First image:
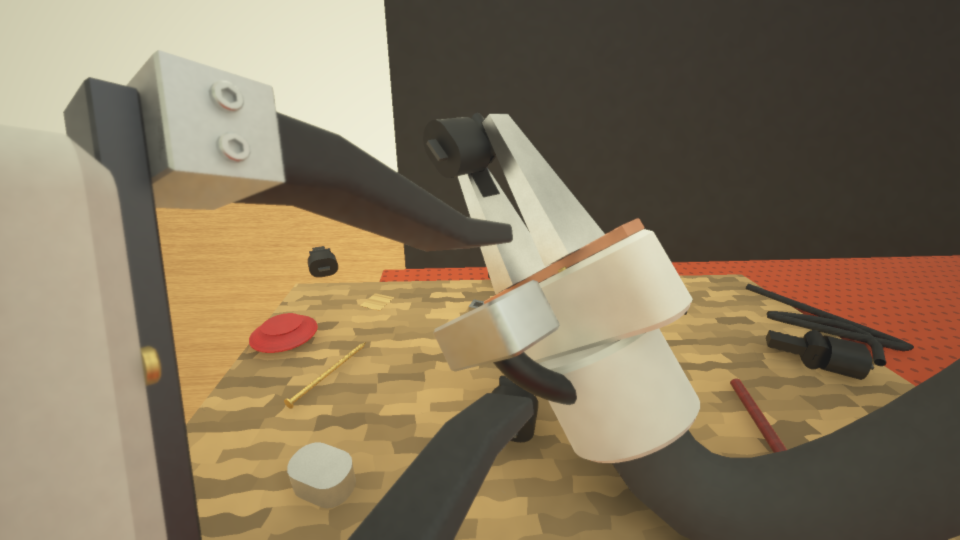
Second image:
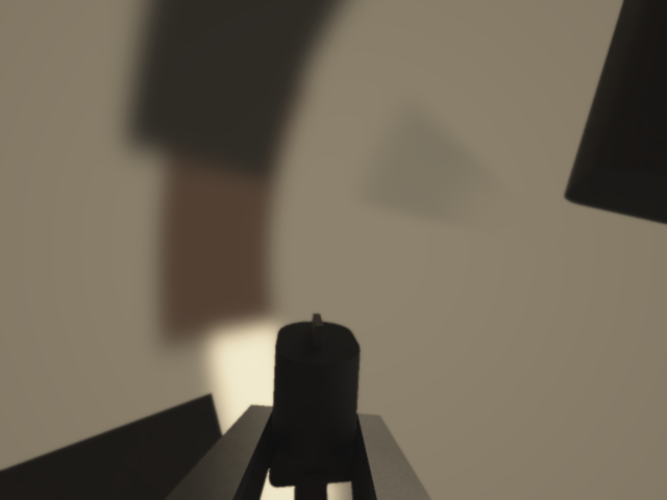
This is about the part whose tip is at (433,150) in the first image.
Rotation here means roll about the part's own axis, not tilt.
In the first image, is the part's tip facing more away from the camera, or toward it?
Toward
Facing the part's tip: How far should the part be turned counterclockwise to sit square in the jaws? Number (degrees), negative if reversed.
-7
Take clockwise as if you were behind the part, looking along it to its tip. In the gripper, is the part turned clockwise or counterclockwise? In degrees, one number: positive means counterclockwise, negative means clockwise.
-7
